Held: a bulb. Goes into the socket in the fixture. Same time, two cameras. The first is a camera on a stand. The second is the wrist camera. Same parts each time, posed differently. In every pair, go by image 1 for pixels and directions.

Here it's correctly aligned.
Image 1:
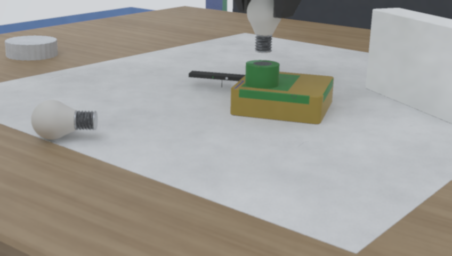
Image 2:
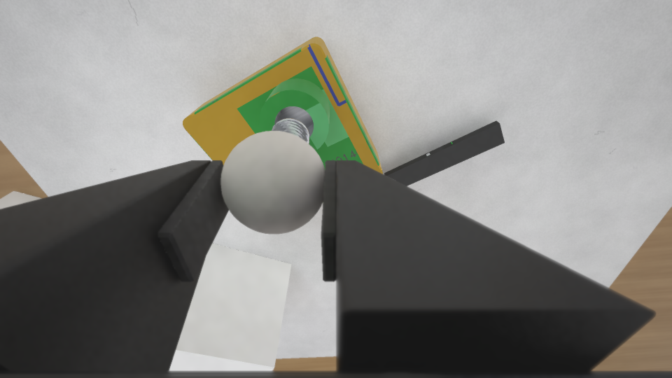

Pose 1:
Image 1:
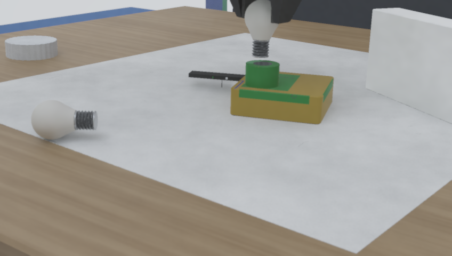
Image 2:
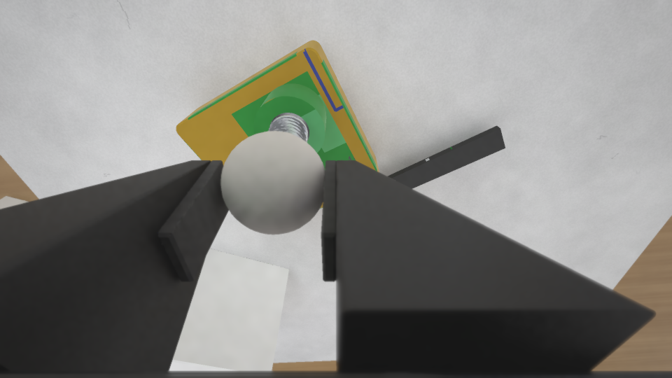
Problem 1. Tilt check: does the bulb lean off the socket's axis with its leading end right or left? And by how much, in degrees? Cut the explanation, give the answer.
Left, 1°
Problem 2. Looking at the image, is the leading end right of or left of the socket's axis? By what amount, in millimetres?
Left, 1.9 mm
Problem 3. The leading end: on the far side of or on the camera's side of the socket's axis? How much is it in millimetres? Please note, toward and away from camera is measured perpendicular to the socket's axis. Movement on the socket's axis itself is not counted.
Camera's side, 1.0 mm
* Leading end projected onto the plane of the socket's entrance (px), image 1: [259, 63]

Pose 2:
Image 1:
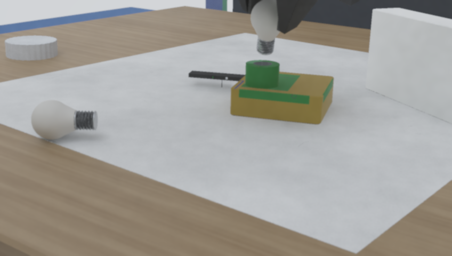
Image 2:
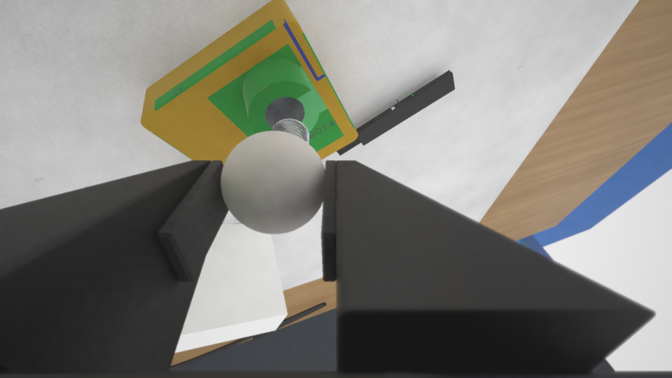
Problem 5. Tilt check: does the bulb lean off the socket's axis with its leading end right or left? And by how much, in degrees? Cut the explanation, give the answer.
Left, 4°
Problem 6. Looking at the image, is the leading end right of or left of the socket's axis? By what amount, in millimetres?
Right, 1.2 mm
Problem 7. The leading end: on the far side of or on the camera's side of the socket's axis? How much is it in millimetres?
Far side, 1.0 mm
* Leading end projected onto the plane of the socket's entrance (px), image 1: [264, 63]
